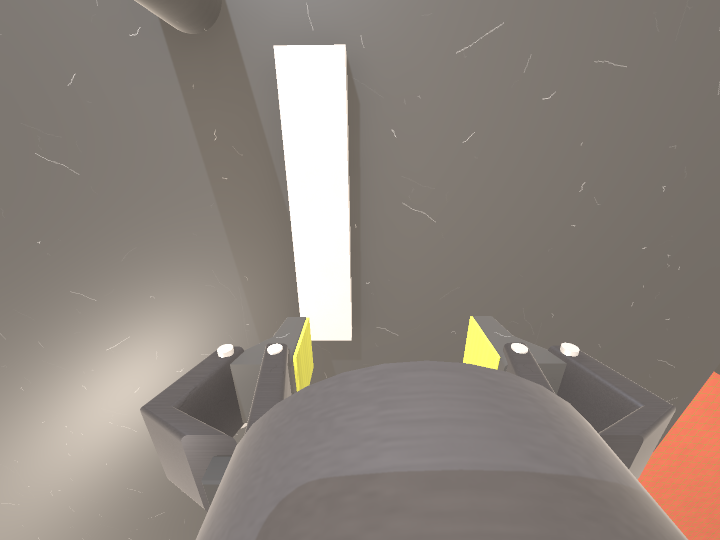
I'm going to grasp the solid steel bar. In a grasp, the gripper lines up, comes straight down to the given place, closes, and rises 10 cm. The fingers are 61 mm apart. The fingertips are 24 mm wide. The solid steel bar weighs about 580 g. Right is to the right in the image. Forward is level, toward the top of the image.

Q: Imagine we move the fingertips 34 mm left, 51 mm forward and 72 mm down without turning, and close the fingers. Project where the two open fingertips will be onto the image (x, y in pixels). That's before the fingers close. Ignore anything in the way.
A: (266, 189) and (374, 188)

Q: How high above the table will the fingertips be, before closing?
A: 6 mm

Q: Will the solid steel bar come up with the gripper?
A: Yes.

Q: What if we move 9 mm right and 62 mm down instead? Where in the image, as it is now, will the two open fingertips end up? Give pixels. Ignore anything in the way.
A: (343, 279) and (445, 279)

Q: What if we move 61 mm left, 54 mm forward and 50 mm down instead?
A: (197, 189) and (321, 188)
